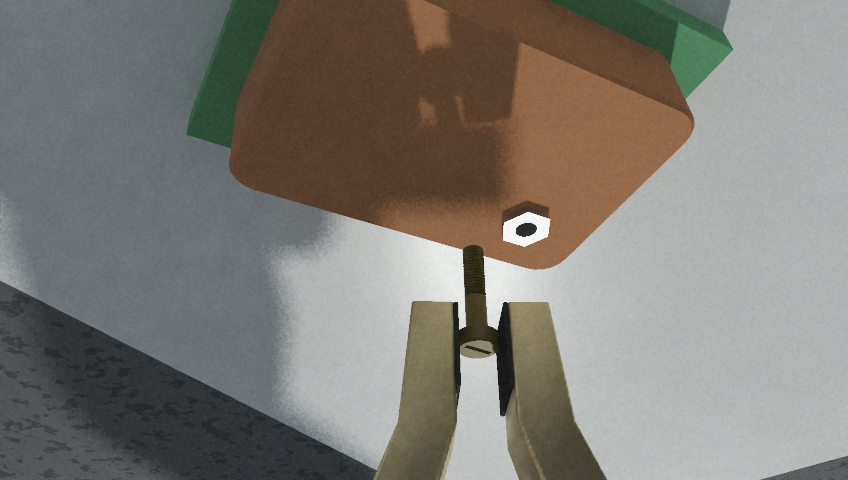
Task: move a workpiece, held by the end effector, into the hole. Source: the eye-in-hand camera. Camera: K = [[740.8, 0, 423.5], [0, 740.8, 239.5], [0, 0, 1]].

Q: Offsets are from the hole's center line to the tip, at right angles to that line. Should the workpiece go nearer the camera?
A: No

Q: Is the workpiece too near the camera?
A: Yes

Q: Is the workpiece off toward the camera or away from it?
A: toward

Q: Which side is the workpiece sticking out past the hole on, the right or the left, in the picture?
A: left

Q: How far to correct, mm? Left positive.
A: -10.7 mm

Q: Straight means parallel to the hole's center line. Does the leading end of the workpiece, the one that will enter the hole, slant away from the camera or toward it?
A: toward

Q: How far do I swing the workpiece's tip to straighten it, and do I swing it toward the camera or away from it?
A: 4°, away from the camera

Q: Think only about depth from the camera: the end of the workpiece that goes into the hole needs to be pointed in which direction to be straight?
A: Away from the camera

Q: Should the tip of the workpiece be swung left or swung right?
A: It should be swung left.

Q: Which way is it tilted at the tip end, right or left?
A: right

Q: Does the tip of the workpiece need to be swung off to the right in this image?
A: No.
